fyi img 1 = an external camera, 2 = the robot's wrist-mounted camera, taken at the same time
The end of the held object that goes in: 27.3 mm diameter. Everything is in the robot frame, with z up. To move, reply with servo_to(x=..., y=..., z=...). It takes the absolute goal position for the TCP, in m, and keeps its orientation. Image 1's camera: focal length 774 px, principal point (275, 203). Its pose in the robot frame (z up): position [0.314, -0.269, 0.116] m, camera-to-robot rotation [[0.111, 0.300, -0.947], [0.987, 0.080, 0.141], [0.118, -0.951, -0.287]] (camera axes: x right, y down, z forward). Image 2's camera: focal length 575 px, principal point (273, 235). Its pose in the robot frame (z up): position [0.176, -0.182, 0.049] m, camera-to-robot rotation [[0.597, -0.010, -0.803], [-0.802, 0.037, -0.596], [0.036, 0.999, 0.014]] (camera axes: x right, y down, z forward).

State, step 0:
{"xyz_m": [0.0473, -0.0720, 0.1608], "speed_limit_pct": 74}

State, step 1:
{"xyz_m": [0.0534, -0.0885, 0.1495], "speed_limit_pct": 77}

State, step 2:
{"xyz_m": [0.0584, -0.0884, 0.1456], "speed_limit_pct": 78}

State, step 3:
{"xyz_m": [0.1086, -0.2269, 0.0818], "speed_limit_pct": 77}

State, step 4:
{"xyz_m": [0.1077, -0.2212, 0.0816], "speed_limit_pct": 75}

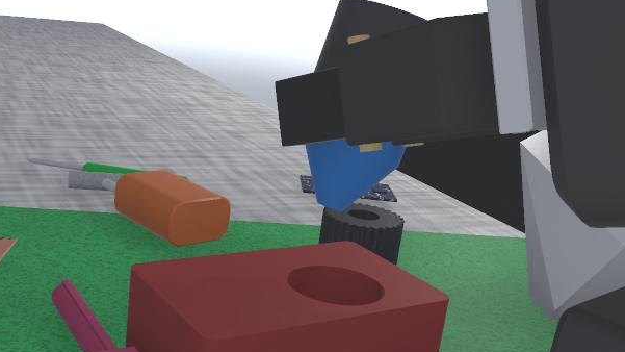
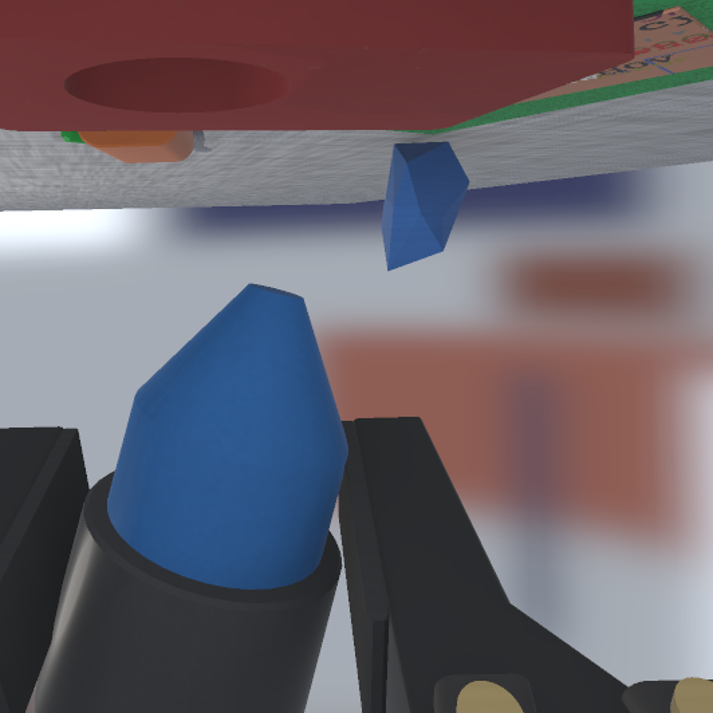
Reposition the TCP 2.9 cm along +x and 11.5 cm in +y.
servo_to(x=0.1367, y=-0.1062, z=0.0816)

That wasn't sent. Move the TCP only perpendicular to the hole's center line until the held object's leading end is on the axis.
servo_to(x=0.0982, y=-0.2139, z=0.0816)

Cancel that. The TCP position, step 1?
[0.0534, -0.0885, 0.1495]
